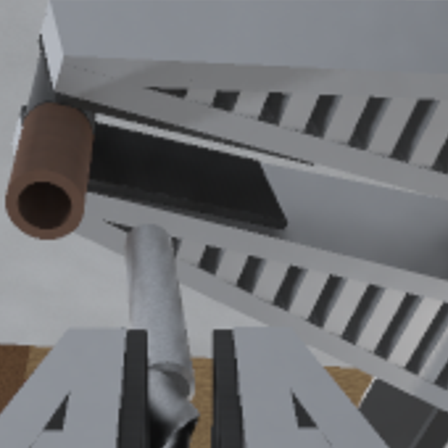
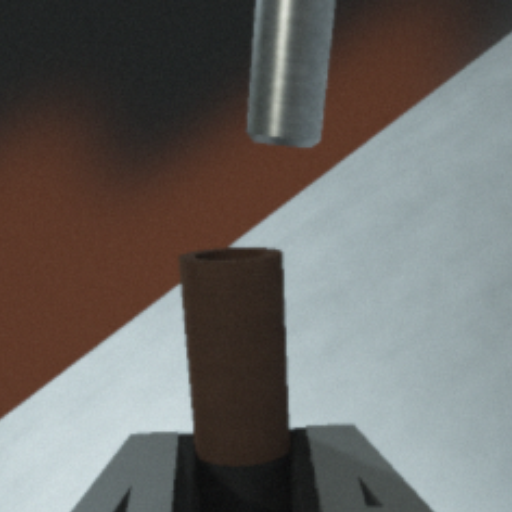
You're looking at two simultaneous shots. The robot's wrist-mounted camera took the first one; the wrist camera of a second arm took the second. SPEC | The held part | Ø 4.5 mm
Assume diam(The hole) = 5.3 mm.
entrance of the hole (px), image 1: (44, 205)
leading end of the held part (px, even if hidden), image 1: (148, 244)
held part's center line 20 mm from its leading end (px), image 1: (161, 352)
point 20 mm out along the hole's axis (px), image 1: (23, 324)
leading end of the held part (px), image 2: (282, 144)
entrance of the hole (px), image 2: (230, 254)
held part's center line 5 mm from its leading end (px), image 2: (291, 50)
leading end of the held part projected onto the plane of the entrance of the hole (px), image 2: (287, 272)
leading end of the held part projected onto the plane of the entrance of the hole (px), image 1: (149, 203)
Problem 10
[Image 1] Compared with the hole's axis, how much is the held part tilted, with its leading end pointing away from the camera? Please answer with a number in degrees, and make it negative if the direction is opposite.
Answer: 7.4
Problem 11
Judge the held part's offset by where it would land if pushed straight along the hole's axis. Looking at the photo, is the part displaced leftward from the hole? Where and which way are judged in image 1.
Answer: No
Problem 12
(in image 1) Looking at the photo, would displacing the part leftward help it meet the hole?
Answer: Yes
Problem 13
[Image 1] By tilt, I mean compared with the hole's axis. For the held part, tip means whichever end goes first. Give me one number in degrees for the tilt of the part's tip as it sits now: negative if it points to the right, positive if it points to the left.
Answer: +2.9°
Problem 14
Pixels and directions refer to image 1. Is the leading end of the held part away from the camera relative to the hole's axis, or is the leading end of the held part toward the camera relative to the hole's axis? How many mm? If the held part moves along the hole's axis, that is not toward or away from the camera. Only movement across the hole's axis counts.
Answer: 1.8 mm toward
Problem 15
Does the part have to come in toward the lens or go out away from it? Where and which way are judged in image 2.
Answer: out
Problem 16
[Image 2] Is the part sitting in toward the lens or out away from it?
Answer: in
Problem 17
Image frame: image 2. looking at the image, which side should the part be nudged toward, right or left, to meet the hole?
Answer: left
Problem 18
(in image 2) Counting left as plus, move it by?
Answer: 3.8 mm
